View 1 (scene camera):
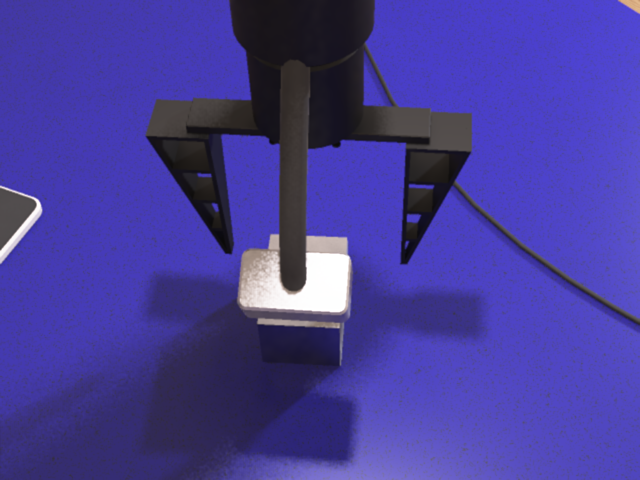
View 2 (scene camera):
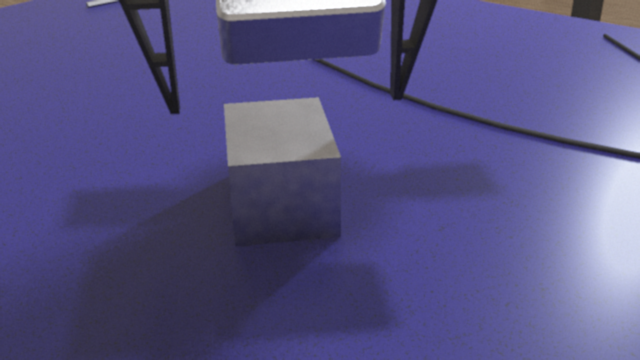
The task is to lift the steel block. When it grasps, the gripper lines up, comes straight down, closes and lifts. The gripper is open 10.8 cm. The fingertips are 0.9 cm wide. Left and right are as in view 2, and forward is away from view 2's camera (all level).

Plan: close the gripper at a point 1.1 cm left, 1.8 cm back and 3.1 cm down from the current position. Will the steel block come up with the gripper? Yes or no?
Yes
